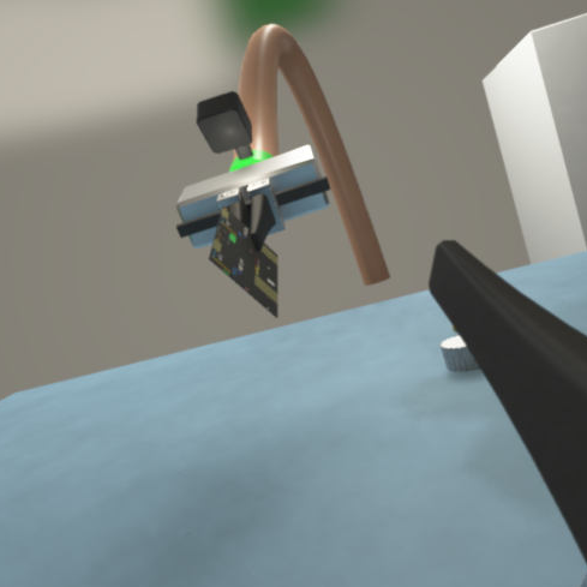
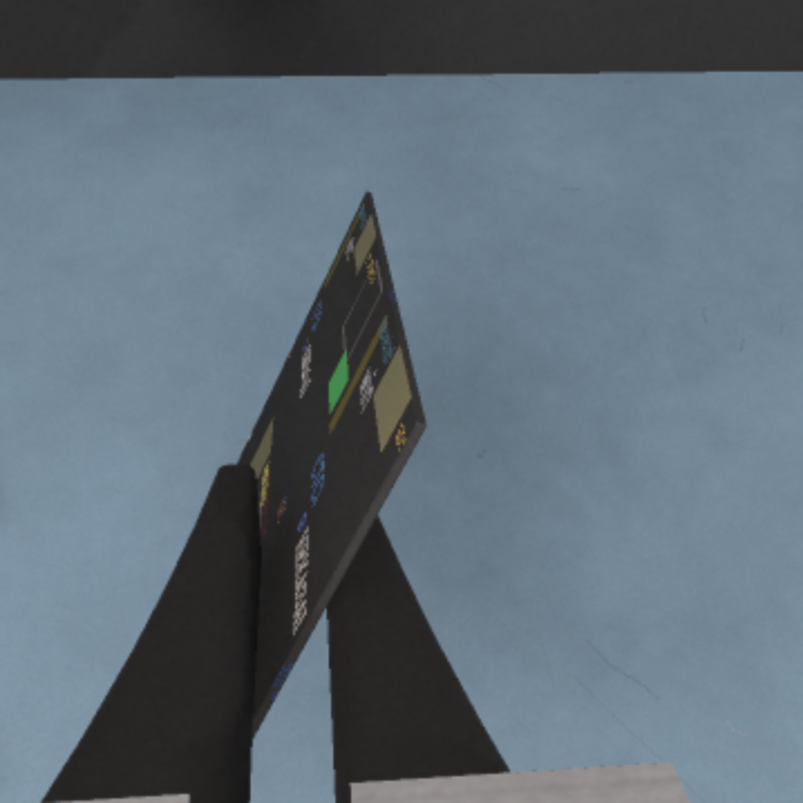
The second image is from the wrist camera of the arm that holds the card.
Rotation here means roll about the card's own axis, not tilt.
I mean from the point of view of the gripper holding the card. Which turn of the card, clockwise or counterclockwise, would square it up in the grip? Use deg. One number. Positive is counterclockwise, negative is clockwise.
+26.2
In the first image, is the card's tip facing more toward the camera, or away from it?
Toward
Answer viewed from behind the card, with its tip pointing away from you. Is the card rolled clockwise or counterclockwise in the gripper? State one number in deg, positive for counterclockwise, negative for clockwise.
-26.2
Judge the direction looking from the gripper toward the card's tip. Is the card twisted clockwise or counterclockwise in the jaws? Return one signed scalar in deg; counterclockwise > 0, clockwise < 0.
-26.2
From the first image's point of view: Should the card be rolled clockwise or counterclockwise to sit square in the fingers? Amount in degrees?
Clockwise, 26.2 deg
